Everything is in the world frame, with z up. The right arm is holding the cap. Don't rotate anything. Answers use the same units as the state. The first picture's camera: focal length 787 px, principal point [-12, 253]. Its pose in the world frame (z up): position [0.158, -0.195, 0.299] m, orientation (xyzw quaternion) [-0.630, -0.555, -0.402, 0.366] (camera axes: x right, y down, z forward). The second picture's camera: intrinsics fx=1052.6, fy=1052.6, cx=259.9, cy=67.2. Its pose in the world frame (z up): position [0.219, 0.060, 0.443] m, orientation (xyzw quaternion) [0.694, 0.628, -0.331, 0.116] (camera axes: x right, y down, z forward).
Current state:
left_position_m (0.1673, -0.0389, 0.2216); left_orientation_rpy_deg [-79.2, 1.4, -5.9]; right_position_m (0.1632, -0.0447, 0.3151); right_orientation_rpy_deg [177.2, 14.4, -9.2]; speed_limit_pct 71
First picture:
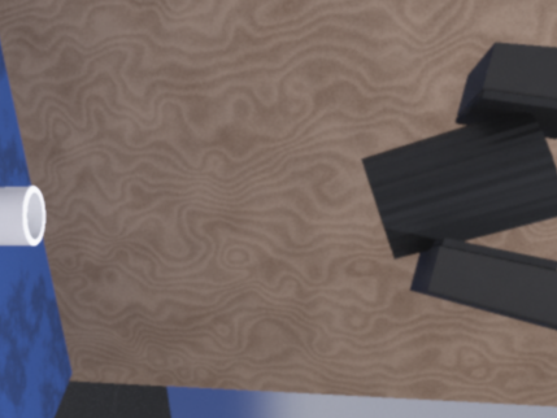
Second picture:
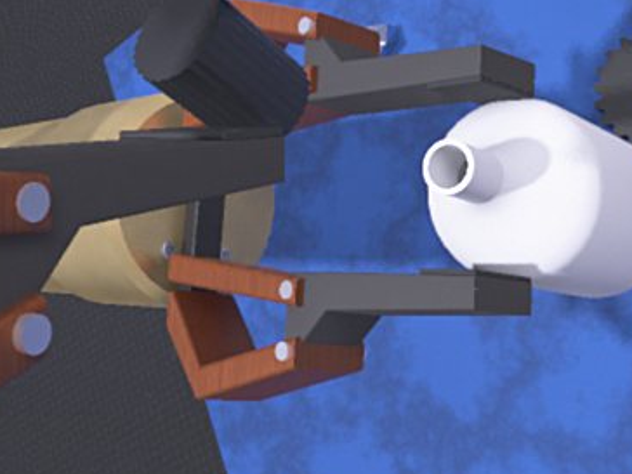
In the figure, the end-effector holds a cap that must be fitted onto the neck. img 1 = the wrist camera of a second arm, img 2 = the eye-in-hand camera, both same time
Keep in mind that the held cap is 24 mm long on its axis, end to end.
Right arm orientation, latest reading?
[177.2, 14.4, -9.2]
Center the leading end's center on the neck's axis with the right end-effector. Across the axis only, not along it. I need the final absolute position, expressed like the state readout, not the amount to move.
(0.1638, -0.0433, 0.3151)
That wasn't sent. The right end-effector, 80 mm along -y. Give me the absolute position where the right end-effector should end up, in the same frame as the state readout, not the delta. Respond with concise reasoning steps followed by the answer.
Now at (0.1632, -0.0447, 0.3151)
Move by (0.0000, -0.0800, 0.0000)
x: 0.1632 + 0.0000 = 0.1632
y: -0.0447 - 0.0800 = -0.1247
z: 0.3151 + 0.0000 = 0.3151
Answer: (0.1632, -0.1247, 0.3151)
